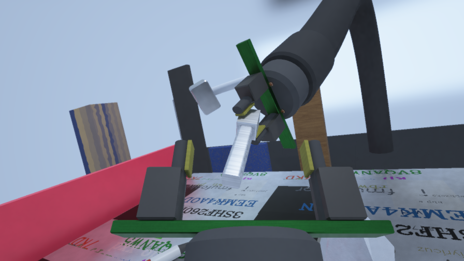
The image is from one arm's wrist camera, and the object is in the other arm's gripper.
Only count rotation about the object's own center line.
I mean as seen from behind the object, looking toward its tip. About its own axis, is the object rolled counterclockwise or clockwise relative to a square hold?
Counterclockwise
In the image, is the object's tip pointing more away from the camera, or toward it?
Toward
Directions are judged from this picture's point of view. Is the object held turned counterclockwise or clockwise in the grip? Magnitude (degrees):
29° clockwise
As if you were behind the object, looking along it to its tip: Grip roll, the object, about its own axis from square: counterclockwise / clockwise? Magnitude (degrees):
29° counterclockwise
